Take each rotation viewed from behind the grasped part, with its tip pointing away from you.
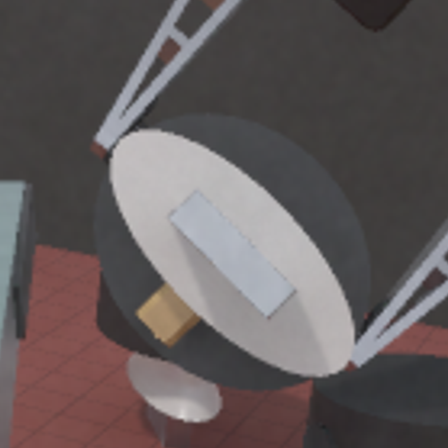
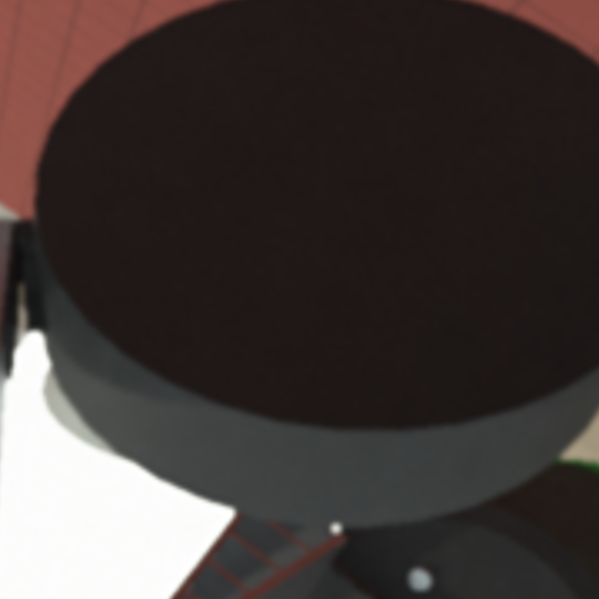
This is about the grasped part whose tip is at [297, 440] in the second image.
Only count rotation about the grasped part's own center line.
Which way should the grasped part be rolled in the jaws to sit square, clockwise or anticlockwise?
clockwise
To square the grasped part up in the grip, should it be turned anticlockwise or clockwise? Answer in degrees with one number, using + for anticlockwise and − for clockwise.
-4.5
